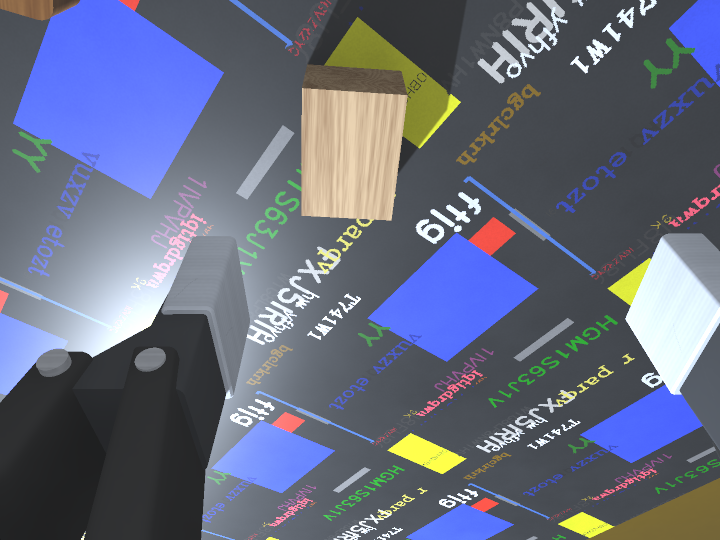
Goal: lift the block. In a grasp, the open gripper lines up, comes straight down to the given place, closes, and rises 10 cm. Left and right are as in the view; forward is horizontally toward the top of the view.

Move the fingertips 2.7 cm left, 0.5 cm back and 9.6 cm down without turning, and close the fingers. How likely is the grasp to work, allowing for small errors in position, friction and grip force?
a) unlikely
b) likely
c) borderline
b

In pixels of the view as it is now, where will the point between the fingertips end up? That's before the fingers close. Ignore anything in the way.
(336, 133)

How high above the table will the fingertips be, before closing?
0.5 cm

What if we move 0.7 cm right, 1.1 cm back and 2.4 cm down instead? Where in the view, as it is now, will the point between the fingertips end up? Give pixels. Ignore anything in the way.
(450, 256)

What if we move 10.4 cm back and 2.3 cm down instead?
(408, 448)
